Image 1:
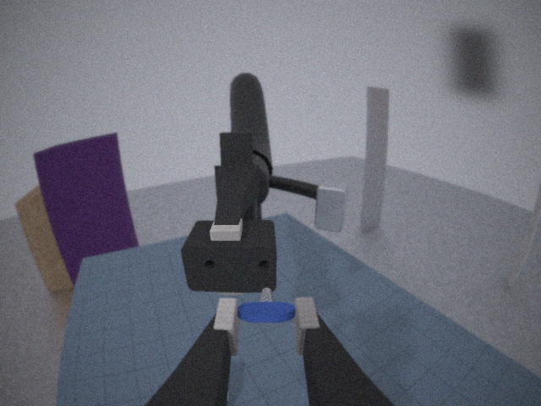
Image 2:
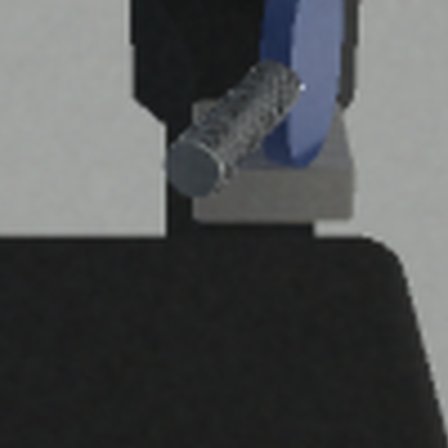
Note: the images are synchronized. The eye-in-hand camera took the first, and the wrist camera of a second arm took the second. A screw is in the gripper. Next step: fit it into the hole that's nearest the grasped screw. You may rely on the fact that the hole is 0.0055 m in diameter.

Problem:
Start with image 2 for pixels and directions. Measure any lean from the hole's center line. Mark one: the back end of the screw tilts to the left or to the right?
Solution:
right

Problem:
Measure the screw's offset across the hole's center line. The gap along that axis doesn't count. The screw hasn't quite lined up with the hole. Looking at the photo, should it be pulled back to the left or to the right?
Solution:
It should be pulled back to the right.

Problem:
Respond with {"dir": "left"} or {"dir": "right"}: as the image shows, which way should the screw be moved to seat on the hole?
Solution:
{"dir": "right"}

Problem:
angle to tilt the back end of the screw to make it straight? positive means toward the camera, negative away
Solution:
+2°

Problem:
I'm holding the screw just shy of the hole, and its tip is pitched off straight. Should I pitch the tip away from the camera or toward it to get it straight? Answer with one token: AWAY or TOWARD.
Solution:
AWAY

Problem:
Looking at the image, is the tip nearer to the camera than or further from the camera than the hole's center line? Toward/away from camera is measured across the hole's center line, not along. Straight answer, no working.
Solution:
nearer
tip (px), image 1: [266, 292]
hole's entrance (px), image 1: [263, 264]
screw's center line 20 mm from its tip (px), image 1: [266, 307]
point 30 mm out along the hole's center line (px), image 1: [263, 305]
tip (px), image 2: [191, 170]
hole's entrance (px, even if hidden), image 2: [238, 318]
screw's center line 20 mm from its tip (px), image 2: [282, 77]
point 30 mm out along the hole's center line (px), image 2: [225, 120]
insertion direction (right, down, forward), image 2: [0.00, 0.38, -0.92]
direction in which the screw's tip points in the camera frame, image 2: [-0.41, 0.33, -0.85]
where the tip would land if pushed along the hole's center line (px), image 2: [194, 301]
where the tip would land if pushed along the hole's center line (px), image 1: [266, 269]
